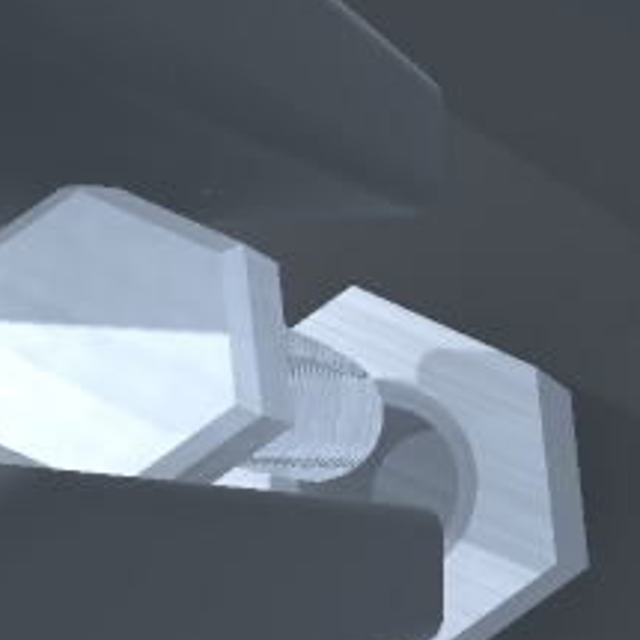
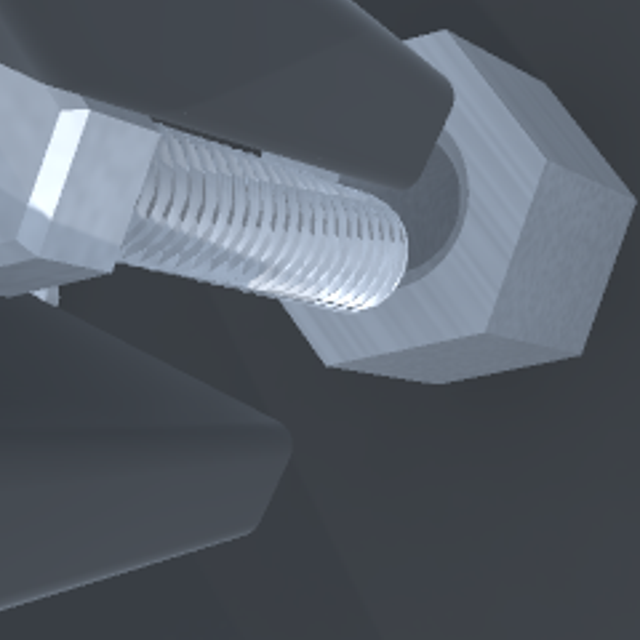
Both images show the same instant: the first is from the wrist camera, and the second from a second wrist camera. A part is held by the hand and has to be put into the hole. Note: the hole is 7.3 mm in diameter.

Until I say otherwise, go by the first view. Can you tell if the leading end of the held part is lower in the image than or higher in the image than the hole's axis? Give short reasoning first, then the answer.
Leading end at (317, 415), hole at (373, 482)
Gap along the axis ≈ 2.9 mm
Pushed straight in, it lands at (334, 420)
Its miss has a component of 62.2 px up in the image
Scale that way ≈ 21.97 px/mm
Offset = 62.2 / 21.97 = 2.8 mm
Final answer: Higher
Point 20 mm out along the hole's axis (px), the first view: (241, 453)
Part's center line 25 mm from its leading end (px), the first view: (109, 346)
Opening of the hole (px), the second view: (385, 198)
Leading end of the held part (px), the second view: (358, 254)
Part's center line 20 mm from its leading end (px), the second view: (73, 174)
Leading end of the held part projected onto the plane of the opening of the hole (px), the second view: (389, 263)
